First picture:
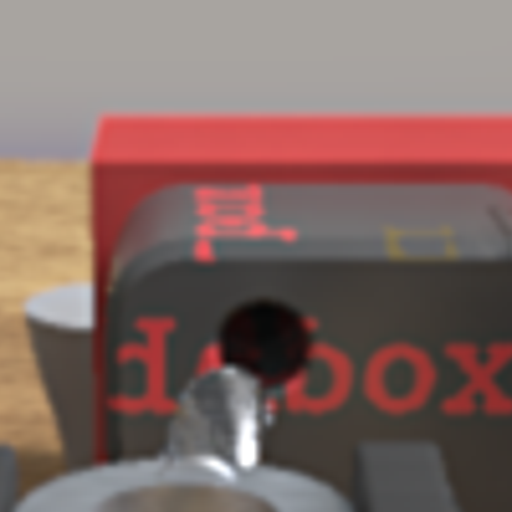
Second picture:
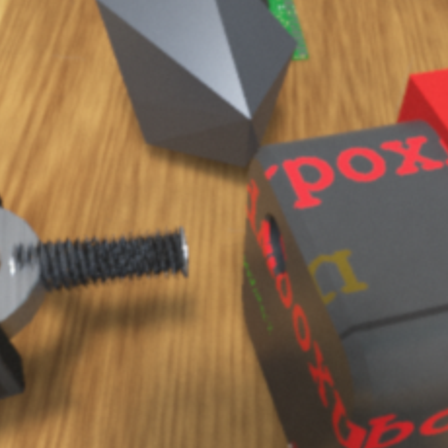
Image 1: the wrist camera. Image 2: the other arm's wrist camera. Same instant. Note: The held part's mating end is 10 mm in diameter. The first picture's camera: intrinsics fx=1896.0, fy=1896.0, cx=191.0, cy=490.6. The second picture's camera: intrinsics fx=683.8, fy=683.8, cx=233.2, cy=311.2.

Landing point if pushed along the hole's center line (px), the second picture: (265, 236)
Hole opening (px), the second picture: (274, 246)
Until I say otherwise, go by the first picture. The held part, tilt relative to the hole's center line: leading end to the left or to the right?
Right
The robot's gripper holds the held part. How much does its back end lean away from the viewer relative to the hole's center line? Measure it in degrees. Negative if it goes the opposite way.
-1
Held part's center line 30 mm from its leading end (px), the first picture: (196, 506)
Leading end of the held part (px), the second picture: (185, 252)
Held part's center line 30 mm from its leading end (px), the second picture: (17, 270)
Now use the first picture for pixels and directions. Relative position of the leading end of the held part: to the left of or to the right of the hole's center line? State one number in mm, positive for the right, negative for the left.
-5
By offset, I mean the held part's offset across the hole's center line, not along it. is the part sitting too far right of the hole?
no
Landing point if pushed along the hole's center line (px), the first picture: (222, 368)
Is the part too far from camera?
Yes
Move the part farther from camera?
No
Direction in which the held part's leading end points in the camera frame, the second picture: [0.98, -0.12, 0.13]
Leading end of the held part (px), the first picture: (224, 409)
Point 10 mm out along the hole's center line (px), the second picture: (220, 256)
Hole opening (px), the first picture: (263, 348)
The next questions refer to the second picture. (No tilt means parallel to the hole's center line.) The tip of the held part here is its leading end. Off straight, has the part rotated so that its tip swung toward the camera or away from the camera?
Toward the camera
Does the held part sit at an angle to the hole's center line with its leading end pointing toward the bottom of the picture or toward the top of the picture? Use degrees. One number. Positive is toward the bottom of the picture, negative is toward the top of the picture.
5
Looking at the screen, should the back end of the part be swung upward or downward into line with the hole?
downward
